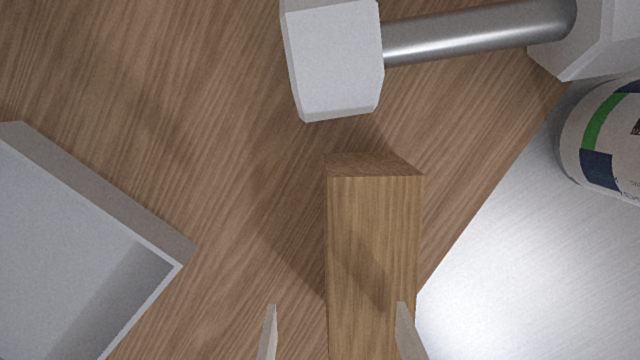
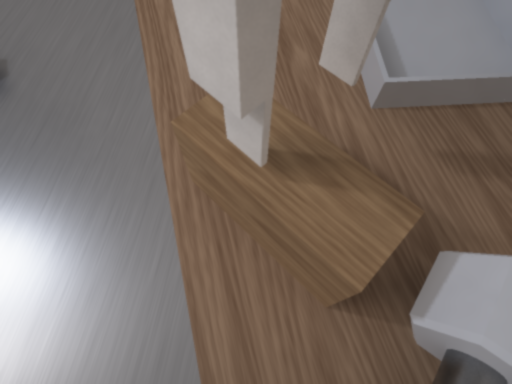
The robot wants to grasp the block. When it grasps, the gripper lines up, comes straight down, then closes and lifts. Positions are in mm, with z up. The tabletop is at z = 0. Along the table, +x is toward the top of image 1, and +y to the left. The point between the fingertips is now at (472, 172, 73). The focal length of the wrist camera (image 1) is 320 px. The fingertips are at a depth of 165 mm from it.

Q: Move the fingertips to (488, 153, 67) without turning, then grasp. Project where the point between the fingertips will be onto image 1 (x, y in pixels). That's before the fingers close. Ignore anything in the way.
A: (374, 285)

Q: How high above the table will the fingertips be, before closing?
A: 67 mm

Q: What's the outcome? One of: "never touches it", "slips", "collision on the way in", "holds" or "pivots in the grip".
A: never touches it
